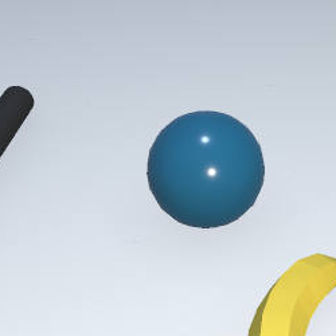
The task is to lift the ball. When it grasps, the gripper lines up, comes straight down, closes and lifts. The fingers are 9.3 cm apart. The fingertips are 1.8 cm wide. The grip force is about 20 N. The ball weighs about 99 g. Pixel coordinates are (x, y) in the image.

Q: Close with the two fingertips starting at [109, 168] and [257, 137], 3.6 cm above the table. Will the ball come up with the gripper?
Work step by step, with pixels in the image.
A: Way in: clear.
The fingers overlap it by 3.0 cm from their tips.
Width at the pads: 6.3 cm
Once gripped, the pads press on it about 20° from head-on.
Weight: about 99 g
Center of mass: [205, 169], 1.9 cm horizontally from the middle of where it's gripped
The pads can hold that.
Answer: Yes.
